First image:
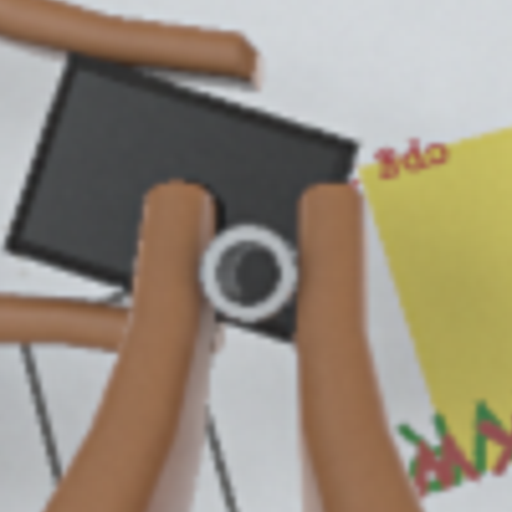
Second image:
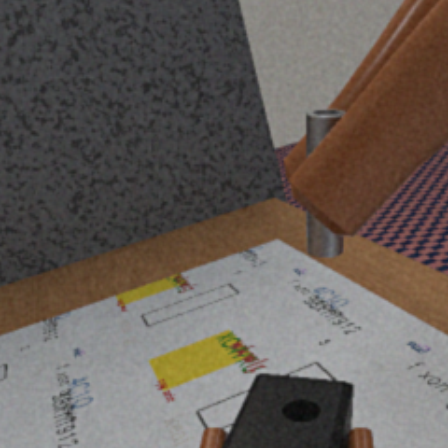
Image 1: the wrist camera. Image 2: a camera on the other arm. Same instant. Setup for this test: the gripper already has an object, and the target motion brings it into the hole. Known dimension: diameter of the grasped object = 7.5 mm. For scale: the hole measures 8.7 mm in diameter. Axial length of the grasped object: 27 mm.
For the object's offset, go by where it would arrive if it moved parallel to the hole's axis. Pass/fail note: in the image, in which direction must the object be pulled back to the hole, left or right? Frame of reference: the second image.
Left
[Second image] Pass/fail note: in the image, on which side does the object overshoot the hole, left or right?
Right
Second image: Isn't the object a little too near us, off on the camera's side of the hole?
No
